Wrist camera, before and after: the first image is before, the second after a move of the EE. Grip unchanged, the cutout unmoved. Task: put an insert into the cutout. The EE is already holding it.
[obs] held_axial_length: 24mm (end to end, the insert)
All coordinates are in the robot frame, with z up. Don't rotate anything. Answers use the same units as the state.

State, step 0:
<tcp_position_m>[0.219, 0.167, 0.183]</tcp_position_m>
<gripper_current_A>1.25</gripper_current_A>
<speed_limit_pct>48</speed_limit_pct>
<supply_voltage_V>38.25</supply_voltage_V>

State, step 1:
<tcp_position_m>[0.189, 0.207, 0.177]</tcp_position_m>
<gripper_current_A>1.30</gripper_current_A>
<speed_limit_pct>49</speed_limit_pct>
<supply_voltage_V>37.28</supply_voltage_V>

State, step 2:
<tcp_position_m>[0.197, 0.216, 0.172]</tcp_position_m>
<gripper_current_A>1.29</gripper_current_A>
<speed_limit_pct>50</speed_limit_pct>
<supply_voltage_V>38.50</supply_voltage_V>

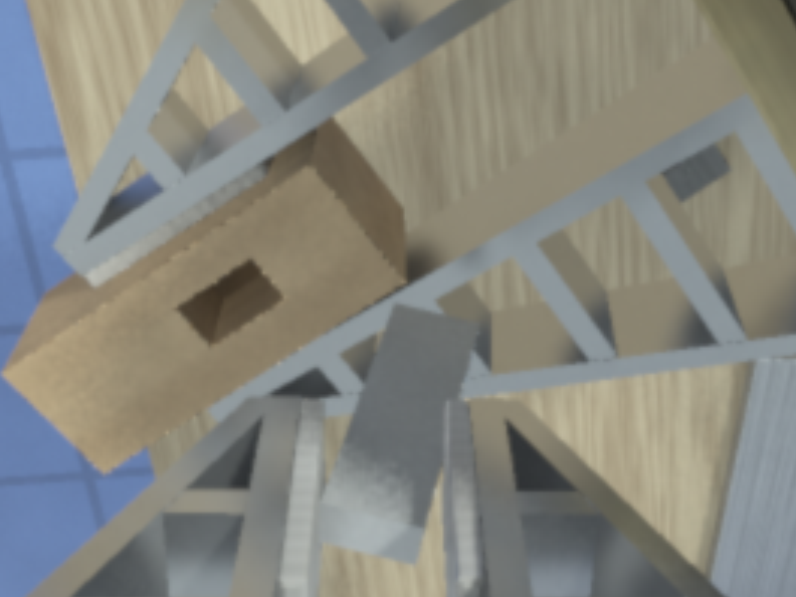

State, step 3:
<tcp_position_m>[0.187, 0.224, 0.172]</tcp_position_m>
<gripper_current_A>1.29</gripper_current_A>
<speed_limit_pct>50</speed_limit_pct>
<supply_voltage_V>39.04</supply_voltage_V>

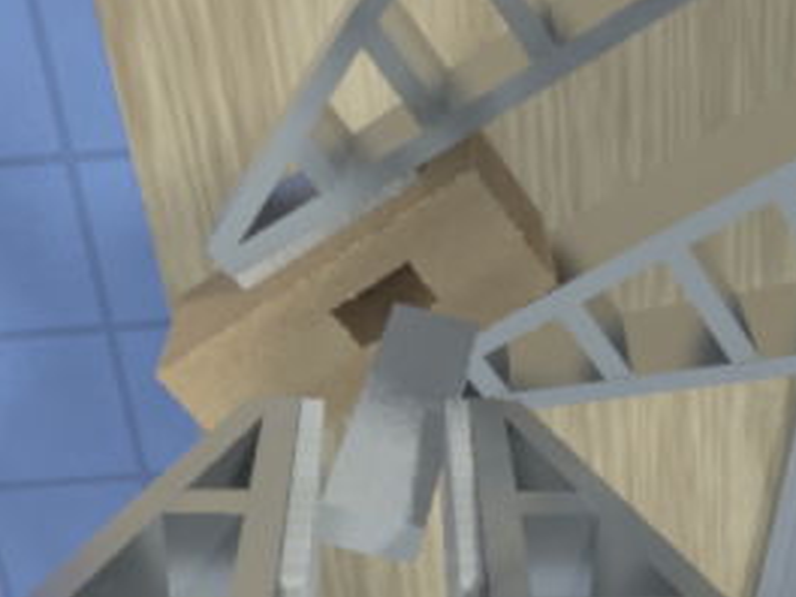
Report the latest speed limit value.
50%
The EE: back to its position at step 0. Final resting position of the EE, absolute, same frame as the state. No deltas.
[0.219, 0.167, 0.183]
